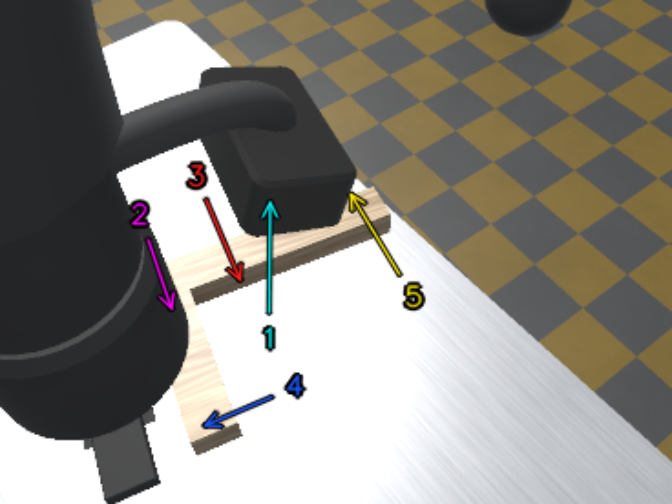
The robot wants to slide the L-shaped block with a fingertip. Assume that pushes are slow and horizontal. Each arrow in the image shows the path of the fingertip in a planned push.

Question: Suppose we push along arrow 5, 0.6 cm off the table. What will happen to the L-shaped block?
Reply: It slides, and turns counterclockwise by about 20° (seen from above).
